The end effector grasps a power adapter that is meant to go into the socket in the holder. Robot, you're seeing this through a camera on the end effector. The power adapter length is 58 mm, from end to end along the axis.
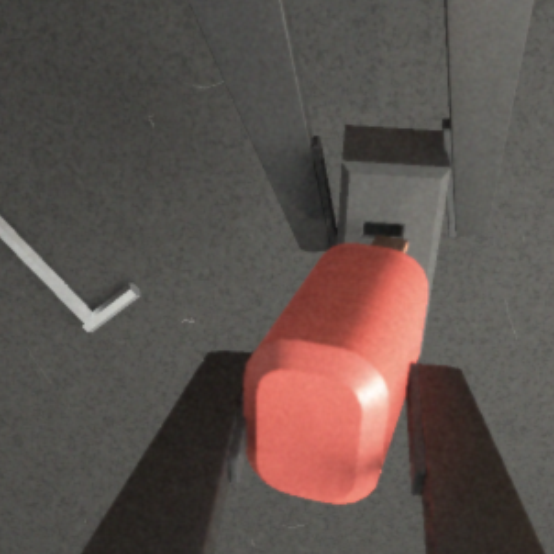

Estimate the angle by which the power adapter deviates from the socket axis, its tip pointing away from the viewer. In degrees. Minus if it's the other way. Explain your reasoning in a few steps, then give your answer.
Tip at [388, 270]
50 mm back along its center line: [322, 407]
If it were straight, that would be at [395, 439]
The difference has a component of 27.8 px toward the viewer
At about 5.34 px/mm, that's 27.8 / 5.34 = 5.2 mm
Its tail end leans asin(5.2 / 50) = 6° that way, so its tip points away from the viewer
=> 6

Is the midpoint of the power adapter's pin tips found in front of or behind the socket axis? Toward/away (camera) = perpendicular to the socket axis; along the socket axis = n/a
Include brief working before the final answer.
Tip at [388, 270], socket at [379, 260]
Gap along the axis ≈ 2.6 mm
Pushed straight in, it lands at [388, 264]
Its miss has a component of 4.7 px away from the viewer
Scale that way ≈ 4.5 px/mm
Offset = 4.7 / 4.5 = 1.0 mm
=> behind

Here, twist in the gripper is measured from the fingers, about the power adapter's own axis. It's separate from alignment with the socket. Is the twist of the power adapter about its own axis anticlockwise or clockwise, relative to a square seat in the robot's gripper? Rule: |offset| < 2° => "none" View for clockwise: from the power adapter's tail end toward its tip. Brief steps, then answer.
Across its tip, its midline runs from [373, 268] to [404, 273]
Square in the fingers, that would run from [373, 268] to [404, 273]
So it's rolled about 0°
=> none

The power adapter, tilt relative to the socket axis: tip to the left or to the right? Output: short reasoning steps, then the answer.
Tip at [388, 270]
50 mm back along its center line: [322, 407]
If it were straight, that would be at [395, 439]
The difference has a component of 71.4 px to the left
At about 7.0 px/mm, that's 71.4 / 7.0 = 10.2 mm
Its tail end leans asin(10.2 / 50) = 12° that way, so its tip points to the right
=> right

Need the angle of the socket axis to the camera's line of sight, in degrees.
28°

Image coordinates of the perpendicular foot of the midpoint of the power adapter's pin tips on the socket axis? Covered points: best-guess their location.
[379, 266]
